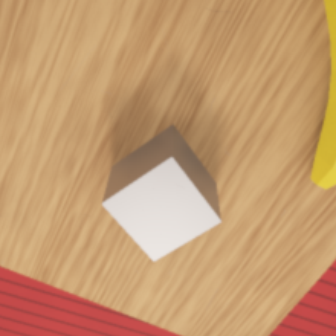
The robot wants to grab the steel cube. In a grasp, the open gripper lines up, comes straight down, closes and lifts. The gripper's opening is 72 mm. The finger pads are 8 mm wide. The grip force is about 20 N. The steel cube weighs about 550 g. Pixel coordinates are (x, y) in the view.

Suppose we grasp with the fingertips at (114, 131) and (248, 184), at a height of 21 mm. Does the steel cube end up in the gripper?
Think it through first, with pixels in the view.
Way in: clear.
The fingers overlap it by 20 mm from their tips.
They meet a corner or a slope.
That's too steep for friction to hold.
Answer: No.
